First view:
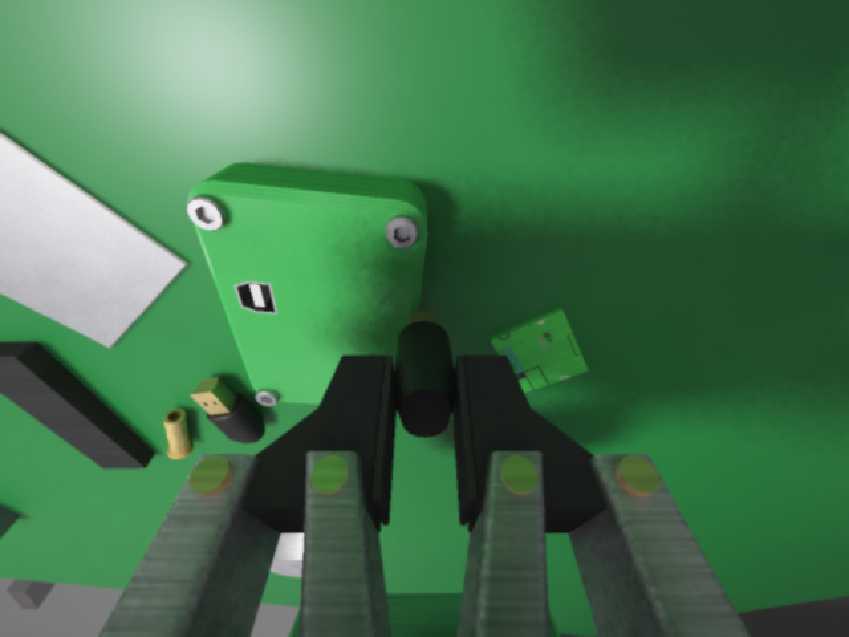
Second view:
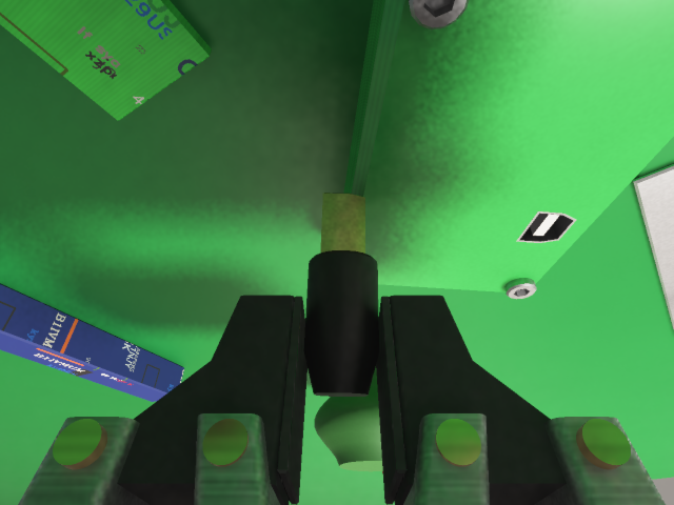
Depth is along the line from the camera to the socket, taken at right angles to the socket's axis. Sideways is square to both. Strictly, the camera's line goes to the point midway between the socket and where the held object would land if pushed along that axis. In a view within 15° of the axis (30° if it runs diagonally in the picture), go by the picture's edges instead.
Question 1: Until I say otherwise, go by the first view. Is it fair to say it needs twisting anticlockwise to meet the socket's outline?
No
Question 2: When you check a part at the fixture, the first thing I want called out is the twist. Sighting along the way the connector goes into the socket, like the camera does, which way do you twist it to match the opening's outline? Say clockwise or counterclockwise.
clockwise
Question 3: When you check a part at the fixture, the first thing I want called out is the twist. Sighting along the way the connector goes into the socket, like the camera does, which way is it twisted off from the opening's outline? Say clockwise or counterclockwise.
counterclockwise
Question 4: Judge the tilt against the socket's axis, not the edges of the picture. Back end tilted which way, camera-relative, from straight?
Toward the camera.
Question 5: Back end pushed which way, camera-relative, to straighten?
Away from the camera.
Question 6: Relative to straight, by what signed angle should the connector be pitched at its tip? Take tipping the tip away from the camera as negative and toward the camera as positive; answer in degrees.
+13°
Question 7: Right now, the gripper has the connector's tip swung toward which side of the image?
Right
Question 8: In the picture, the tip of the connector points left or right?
right
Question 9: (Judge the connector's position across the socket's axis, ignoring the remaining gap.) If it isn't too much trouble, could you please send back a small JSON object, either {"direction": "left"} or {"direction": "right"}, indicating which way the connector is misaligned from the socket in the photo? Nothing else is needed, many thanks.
{"direction": "right"}
